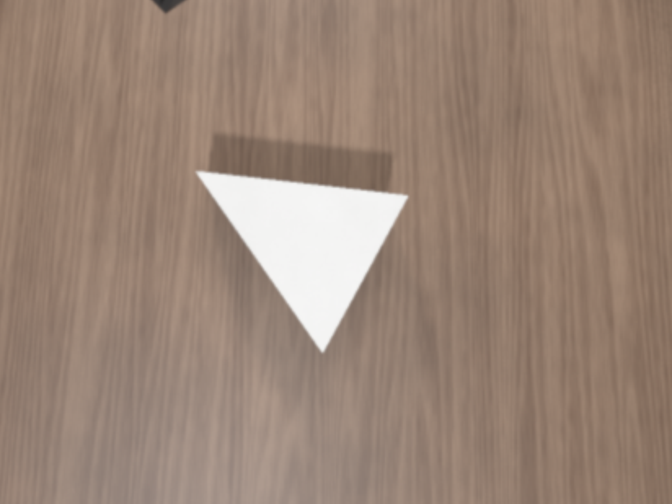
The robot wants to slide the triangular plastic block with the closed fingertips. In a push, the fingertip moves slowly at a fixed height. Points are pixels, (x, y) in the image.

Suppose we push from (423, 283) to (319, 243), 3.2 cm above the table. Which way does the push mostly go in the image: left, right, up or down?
left

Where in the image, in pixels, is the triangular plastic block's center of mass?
(304, 238)

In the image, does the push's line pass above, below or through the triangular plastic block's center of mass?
Through it

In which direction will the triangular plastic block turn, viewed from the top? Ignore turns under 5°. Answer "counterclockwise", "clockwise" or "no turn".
no turn
